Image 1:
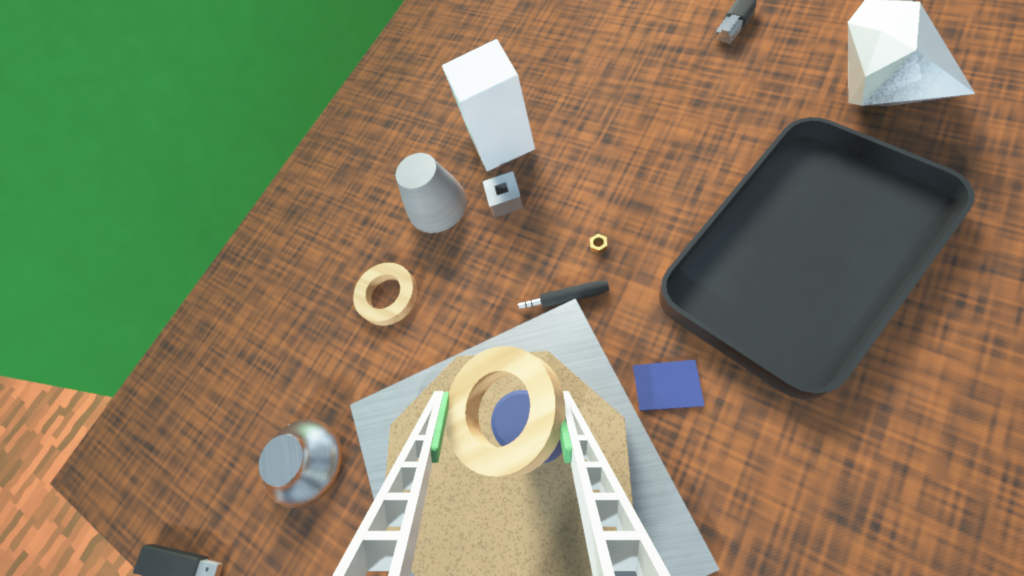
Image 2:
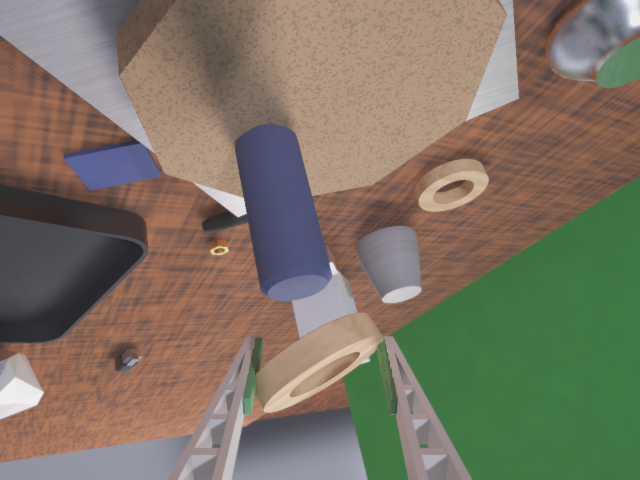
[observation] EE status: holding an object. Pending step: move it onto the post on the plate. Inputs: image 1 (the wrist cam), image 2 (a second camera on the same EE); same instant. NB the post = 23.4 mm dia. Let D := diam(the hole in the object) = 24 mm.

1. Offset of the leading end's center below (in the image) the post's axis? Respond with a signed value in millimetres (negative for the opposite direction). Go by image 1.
0.2

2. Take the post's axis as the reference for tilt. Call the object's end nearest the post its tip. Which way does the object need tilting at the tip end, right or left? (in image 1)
Left

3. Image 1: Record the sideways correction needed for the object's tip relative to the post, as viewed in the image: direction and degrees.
Left, 18°
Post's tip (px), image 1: x=520, y=420
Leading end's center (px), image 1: x=509, y=411
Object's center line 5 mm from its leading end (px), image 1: x=501, y=409
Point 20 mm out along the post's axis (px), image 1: x=509, y=411
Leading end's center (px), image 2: x=311, y=351
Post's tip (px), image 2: x=297, y=288
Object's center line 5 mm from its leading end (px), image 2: x=320, y=365
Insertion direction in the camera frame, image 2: [-0.22, -0.87, 0.45]
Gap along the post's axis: 20.6 mm
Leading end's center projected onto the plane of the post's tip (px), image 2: x=297, y=288
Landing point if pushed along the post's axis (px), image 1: x=520, y=420
